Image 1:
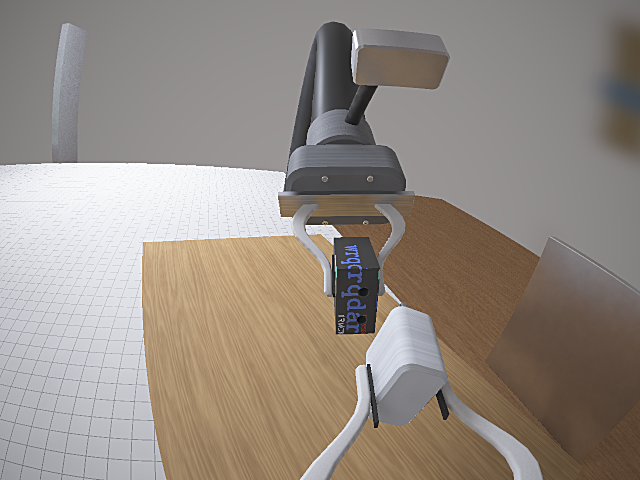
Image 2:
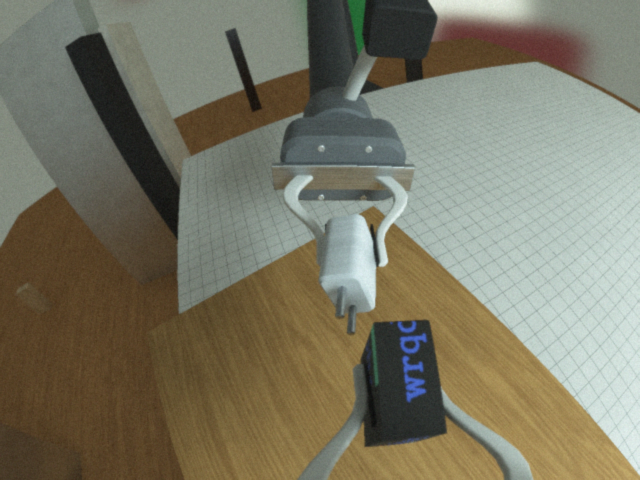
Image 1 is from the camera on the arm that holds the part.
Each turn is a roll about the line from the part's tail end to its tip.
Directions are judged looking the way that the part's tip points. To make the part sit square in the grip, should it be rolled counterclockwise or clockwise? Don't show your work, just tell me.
Counterclockwise

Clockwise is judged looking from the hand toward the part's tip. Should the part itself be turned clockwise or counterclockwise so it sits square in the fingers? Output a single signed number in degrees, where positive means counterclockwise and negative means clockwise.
21
